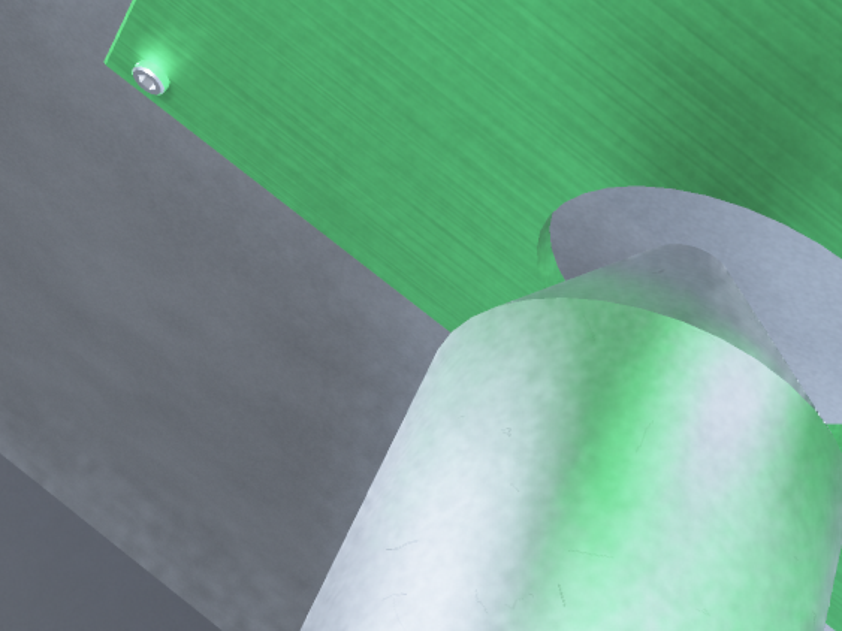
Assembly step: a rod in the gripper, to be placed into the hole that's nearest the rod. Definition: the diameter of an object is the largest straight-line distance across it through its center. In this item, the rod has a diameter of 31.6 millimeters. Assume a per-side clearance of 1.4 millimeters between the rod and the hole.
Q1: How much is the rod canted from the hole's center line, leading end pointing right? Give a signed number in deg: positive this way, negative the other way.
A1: -6
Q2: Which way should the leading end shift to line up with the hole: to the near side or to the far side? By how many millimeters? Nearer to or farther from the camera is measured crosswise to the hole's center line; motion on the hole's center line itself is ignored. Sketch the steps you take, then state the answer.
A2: Leading end at (685, 276), hole at (717, 323)
Gap along the axis ≈ 1.0 mm
Pushed straight in, it lands at (689, 268)
Its miss has a component of 37.3 px to the near side
Scale that way ≈ 6.29 px/mm
Offset = 37.3 / 6.29 = 5.9 mm
So: far side, 5.9 mm
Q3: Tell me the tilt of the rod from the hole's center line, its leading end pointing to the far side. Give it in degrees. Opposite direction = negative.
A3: 11
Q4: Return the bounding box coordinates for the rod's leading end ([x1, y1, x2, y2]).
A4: [640, 243, 731, 308]
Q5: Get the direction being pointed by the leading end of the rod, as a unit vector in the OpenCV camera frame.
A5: [0.44, -0.64, 0.63]
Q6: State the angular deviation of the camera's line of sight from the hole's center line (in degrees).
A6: 58 degrees
